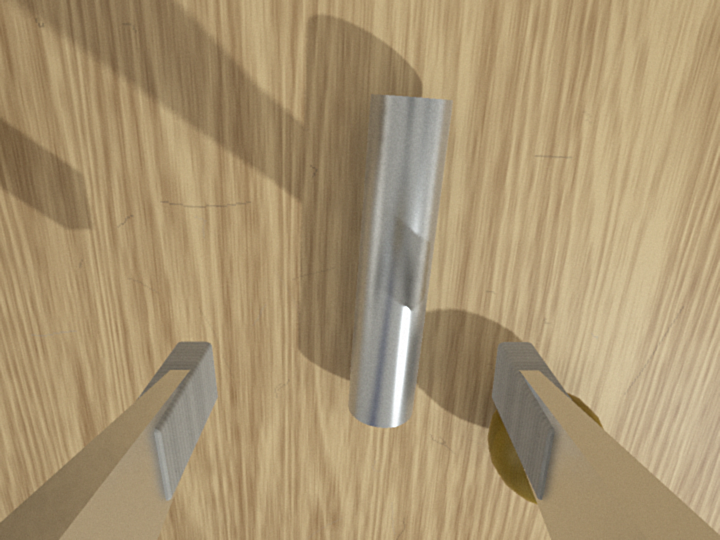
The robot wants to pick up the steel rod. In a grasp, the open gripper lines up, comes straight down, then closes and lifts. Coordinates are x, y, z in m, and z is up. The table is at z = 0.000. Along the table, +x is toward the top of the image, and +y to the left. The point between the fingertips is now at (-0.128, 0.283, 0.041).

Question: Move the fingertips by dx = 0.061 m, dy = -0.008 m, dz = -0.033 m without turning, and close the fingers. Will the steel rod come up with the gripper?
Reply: Yes.

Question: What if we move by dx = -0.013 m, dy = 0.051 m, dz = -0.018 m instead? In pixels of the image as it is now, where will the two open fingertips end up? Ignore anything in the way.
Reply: (73, 375) and (313, 375)

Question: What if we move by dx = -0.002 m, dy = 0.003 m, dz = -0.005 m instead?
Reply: (210, 367) and (477, 367)
